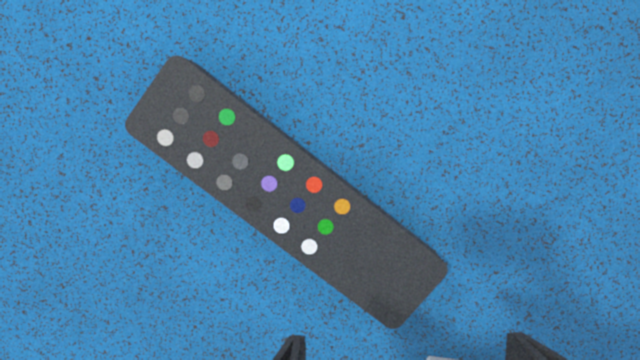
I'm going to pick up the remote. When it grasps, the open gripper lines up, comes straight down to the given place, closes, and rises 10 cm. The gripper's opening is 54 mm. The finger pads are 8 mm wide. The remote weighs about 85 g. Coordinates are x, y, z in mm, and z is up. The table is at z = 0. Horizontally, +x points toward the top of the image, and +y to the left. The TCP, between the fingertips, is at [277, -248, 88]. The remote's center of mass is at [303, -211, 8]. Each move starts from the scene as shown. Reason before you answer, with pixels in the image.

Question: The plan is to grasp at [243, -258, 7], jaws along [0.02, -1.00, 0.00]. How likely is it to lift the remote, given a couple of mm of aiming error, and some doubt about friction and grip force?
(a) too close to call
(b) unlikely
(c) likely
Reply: Open fingertips: [333, 313] and [442, 312]
Their height above the table: 7 mm
Way in: clear.
The fingers overlap it by 9 mm from their tips.
They only catch its edge, so the first finger pushes it aside.
Answer: b

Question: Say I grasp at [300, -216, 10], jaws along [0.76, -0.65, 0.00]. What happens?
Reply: Open fingertips: [266, 245] and [340, 159]
Their height above the table: 10 mm
Way in: clear.
The fingers overlap it by 7 mm from their tips.
Width at the pads: 40 mm
Once gripped, the pads press on it head-on.
Weight: about 85 g
Center of mass: [292, 196], 5 mm horizontally from the middle of where it's gripped
The pads can hold that.
Answer: It's held firmly, and lifts cleanly.

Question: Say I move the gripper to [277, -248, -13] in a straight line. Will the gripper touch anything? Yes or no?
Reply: Path of the gripper's tip: [405, 347] to [365, 235]
Height above the table: 88 mm to -13 mm
After 72 mm, a finger hits the remote at [431, 252].
Answer: Yes

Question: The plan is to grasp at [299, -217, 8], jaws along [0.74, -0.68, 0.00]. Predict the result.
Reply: Open fingertips: [268, 243] and [345, 161]
Their height above the table: 8 mm
Way in: clear.
The fingers overlap it by 8 mm from their tips.
Width at the pads: 41 mm
Once gripped, the pads press on it about 5° from head-on.
Weight: about 85 g
Center of mass: [292, 196], 7 mm horizontally from the middle of where it's gripped
The pads can hold that.
Answer: It's held firmly, and lifts cleanly.

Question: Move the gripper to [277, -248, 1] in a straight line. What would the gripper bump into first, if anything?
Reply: Path of the gripper's tip: [405, 347] to [368, 243]
Height above the table: 88 mm to 1 mm
After 72 mm, a finger hits the remote at [431, 252].
Answer: The remote
